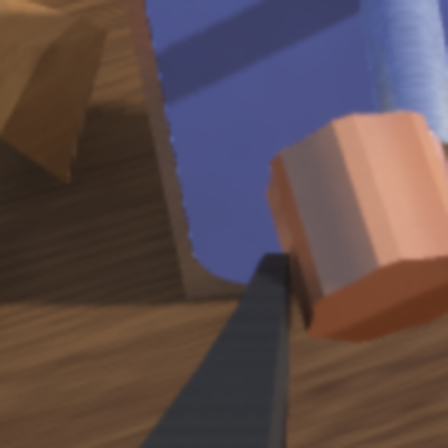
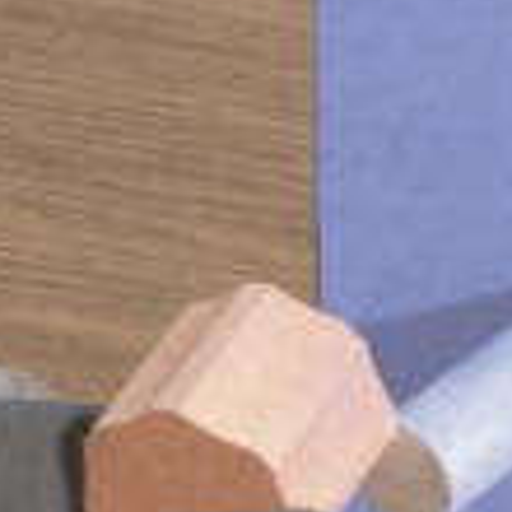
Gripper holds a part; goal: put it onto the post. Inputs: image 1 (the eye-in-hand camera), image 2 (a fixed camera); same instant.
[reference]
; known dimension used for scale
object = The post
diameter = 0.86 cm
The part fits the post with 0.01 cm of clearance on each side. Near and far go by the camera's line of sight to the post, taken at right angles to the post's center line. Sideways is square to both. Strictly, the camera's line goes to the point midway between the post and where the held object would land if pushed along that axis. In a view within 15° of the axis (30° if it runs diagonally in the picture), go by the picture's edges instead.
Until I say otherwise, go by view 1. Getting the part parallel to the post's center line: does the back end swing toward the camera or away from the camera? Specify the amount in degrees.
10° toward
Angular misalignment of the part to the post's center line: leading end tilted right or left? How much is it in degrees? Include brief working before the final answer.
Leading end at (350, 158)
10 mm back along its center line: (381, 250)
If it were straight, that would be at (361, 246)
The difference has a component of 19.1 px right
At about 10.95 px/mm, that's 19.1 / 10.95 = 1.7 mm
Its back end leans asin(1.7 / 10) = 10° that way, so its leading end points left
So: 10° left
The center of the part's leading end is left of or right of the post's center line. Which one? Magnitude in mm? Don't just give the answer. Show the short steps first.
Leading end at (350, 158), post at (425, 166)
Gap along the axis ≈ 3.4 mm
Pushed straight on, it lands at (347, 130)
Its miss has a component of 72.1 px left
Scale that way ≈ 10.09 px/mm
Offset = 72.1 / 10.09 = 7.1 mm
So: 7.1 mm left
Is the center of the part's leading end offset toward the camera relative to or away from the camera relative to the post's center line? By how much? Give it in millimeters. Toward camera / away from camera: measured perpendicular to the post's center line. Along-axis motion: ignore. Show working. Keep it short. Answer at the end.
View 1: leading end at (350, 158), post at (425, 166)
View 2: leading end at (285, 382), post at (402, 478)
Let g be the gap along the axis, d the offset away from view 1's camera, and s the offset to the right in view 1
s ≈ -7.1 mm
In view 1 it looks -1.9 mm out along the axis: 0.81 g + 0.59 d + 0.02 s = -1.9
In view 2 it looks -10.4 mm across the axis (down is positive): 0.74 d + 0.67 s = -10.4
Solving: g = 3.4 mm, d = -7.6 mm
So: 7.6 mm toward
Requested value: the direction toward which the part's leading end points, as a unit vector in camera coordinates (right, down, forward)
[-0.30, -0.83, 0.48]
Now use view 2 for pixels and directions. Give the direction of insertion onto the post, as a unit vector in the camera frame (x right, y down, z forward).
[0.58, -0.46, 0.67]
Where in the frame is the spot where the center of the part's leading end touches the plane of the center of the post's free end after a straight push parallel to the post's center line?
(313, 362)
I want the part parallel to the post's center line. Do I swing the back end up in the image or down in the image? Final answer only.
Up
